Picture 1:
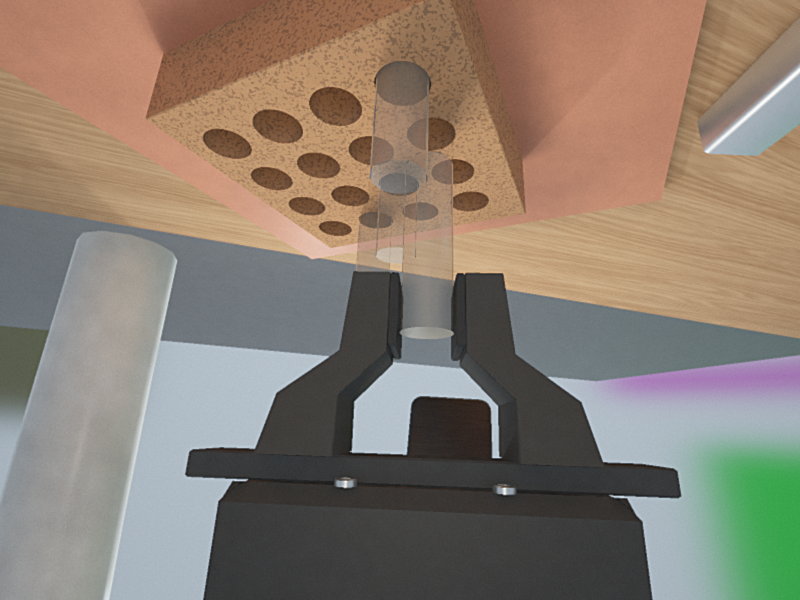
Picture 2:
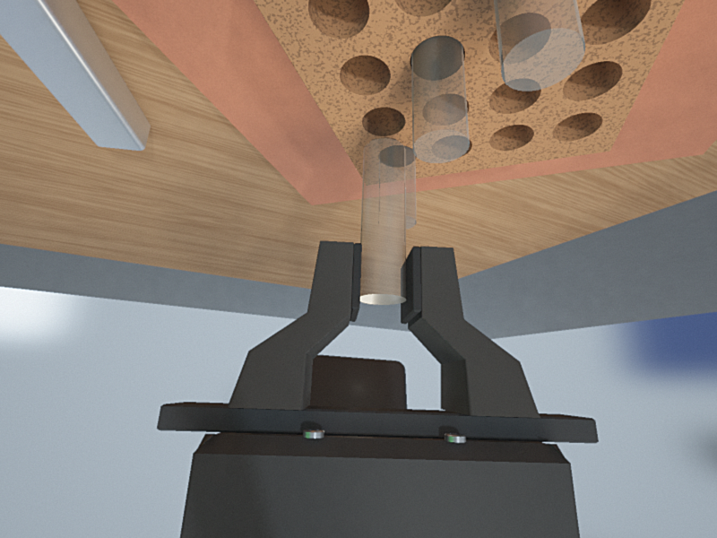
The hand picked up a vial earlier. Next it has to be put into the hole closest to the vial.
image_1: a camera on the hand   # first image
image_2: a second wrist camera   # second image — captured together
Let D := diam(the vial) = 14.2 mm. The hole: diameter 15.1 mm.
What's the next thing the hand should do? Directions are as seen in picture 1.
It's lined up and straight, so slide it straight in.

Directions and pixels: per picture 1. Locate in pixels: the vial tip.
(429, 164)

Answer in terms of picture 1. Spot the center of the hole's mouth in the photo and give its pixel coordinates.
(431, 134)

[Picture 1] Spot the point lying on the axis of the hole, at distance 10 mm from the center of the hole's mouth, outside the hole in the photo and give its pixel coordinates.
(430, 162)

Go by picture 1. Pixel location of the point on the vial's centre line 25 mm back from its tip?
(428, 239)

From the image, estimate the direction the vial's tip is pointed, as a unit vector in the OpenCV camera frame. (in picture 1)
[0.03, -0.95, 0.31]

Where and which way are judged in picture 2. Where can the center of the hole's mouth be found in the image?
(383, 122)

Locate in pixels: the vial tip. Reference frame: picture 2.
(384, 149)

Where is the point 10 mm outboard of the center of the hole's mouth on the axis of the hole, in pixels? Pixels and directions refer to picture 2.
(383, 147)

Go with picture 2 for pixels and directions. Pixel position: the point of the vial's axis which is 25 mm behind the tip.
(383, 216)

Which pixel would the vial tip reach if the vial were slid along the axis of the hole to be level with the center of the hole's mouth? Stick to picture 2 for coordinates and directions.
(384, 122)

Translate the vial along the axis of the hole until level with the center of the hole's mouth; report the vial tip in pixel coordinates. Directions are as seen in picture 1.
(429, 134)

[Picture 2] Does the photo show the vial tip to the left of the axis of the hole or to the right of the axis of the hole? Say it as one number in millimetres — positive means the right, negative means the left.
0.4
